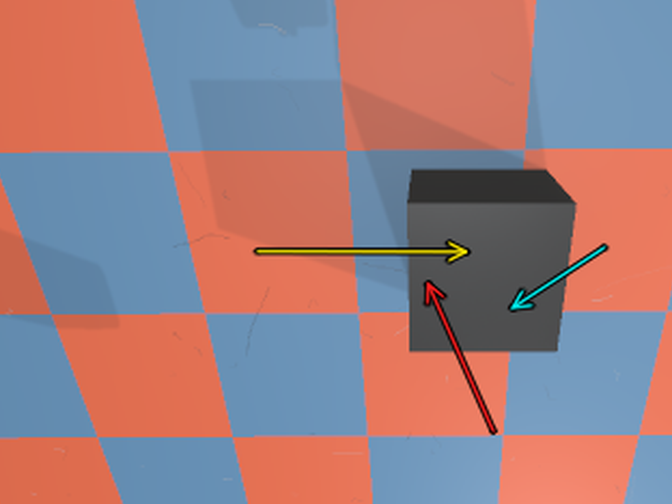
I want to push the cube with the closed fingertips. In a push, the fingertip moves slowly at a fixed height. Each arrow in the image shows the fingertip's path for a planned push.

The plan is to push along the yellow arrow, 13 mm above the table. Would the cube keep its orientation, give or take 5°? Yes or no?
Yes
